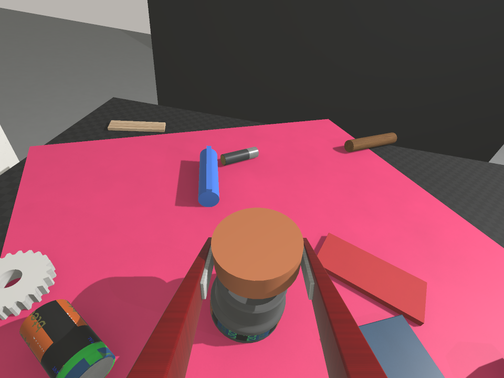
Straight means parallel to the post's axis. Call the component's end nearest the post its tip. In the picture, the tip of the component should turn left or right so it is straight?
left

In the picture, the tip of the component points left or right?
right

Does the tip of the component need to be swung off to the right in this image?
No.
